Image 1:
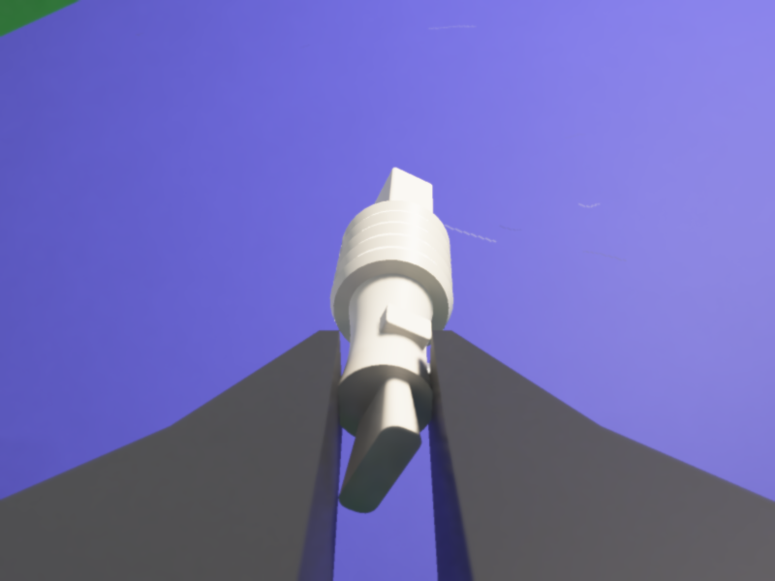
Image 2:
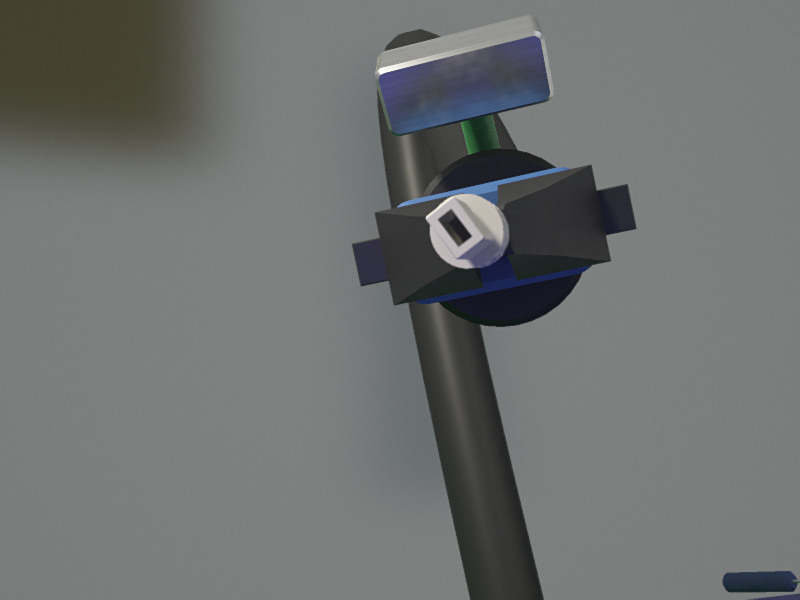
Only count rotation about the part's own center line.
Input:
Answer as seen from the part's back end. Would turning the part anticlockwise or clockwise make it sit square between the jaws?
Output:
anticlockwise
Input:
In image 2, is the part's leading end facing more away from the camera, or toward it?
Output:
toward
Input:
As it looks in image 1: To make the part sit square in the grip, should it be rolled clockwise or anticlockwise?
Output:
anticlockwise
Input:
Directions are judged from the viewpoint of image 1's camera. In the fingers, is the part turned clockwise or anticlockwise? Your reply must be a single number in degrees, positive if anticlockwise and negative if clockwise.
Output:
-25.6
